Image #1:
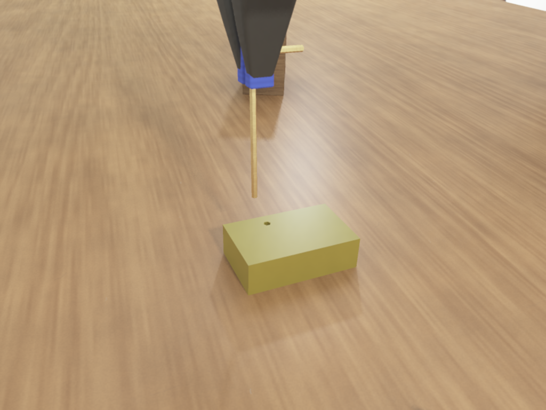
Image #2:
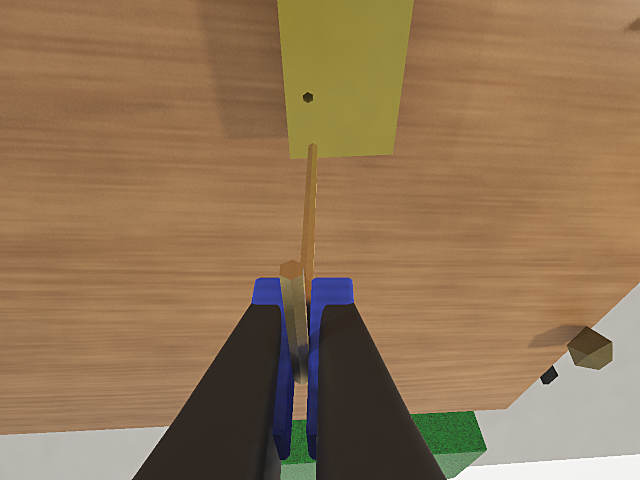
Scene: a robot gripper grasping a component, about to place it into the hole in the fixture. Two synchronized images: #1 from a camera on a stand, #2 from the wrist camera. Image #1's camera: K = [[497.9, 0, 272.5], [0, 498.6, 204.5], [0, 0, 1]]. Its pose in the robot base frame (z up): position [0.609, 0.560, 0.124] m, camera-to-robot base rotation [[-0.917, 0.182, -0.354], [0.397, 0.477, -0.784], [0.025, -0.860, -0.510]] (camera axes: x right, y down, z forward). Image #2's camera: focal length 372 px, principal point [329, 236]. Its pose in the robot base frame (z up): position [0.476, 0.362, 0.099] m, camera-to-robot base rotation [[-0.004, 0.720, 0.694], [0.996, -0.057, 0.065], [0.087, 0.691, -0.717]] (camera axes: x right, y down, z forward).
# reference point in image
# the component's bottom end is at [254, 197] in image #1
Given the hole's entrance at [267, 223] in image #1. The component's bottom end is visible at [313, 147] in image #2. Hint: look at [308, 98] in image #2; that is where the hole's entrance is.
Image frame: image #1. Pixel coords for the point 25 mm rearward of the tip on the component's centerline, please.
[253, 148]
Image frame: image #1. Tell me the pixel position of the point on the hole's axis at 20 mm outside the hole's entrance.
[267, 188]
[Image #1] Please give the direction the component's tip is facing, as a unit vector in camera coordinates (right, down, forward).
[0.00, 0.90, 0.44]
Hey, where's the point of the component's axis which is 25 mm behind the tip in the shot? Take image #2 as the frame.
[310, 200]
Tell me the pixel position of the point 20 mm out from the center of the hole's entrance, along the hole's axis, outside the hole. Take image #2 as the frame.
[311, 129]
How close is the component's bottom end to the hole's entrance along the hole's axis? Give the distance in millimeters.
17.0 mm
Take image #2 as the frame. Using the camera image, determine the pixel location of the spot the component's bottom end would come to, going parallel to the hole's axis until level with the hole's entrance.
[310, 119]
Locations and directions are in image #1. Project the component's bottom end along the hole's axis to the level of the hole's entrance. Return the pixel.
[254, 226]
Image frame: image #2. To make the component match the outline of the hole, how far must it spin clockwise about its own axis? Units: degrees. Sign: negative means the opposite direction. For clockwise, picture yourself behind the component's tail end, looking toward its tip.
0
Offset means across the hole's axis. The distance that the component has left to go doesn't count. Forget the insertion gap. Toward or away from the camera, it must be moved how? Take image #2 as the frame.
Toward the camera
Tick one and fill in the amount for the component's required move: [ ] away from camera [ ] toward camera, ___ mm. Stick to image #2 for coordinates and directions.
Toward camera, 7.1 mm
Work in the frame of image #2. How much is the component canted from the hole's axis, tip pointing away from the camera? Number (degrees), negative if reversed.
1
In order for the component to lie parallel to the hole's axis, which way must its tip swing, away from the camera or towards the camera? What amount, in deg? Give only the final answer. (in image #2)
1° towards
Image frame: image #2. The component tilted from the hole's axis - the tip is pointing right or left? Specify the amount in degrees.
5° right
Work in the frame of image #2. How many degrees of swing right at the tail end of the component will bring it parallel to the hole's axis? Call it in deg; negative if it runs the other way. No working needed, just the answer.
5
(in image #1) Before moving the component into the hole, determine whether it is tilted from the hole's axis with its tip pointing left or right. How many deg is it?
1° right
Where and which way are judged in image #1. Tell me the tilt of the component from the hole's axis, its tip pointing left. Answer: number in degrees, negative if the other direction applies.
-1
